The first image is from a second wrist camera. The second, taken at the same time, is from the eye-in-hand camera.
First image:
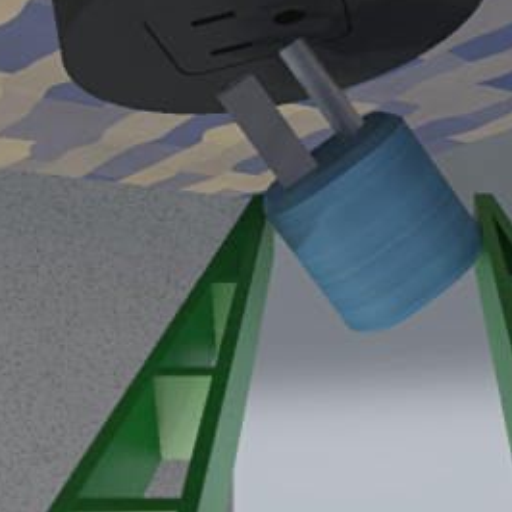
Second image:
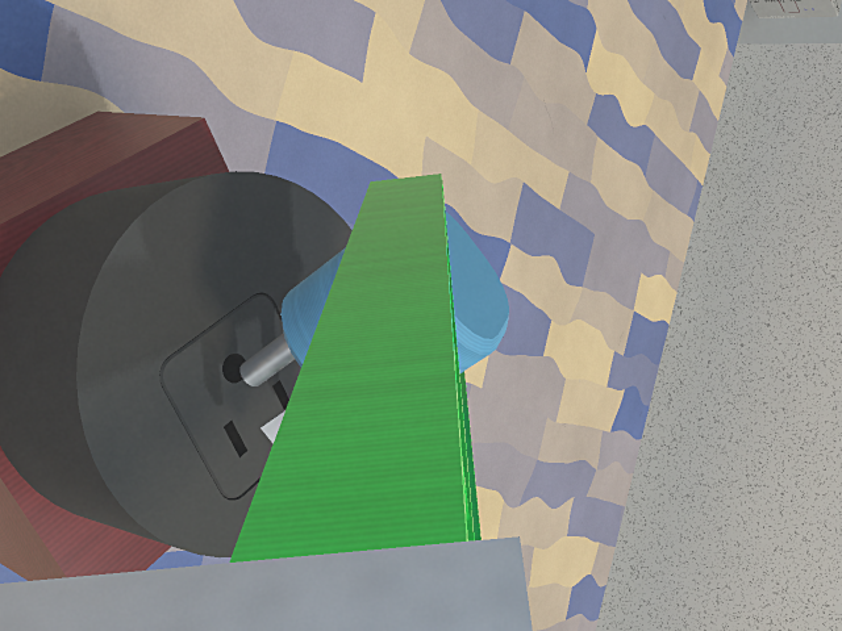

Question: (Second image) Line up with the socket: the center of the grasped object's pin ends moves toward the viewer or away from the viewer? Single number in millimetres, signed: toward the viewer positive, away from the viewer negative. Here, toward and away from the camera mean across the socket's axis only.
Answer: -0.2
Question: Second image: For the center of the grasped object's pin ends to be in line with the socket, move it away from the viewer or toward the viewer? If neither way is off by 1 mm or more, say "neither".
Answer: neither
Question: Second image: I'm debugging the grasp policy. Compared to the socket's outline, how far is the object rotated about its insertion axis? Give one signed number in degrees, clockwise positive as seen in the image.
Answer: 4°
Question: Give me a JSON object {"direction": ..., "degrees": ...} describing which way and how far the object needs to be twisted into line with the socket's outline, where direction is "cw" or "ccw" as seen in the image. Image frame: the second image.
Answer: {"direction": "ccw", "degrees": 4}
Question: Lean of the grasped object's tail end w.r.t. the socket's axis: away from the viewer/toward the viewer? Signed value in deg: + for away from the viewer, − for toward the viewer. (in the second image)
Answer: +6
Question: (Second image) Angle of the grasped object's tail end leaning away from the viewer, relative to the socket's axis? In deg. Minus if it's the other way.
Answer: +6
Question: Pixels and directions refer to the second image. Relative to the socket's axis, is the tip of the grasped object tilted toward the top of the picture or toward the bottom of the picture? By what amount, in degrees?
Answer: Down, 33°
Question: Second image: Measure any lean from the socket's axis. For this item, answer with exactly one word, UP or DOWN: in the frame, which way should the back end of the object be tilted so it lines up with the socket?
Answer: DOWN
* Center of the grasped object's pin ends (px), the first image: (258,63)
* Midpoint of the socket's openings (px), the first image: (253,26)
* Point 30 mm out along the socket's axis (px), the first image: (293,205)
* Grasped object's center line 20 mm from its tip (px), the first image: (332,165)
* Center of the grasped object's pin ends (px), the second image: (269,402)
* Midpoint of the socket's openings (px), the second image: (248,395)
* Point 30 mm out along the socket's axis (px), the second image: (364,408)
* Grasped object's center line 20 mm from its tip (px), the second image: (350,345)
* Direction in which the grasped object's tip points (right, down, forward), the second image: [-0.74, 0.52, 0.43]
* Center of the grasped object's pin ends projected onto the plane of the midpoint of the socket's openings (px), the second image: (247,399)
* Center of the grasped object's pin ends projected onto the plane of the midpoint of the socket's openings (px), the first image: (250,25)
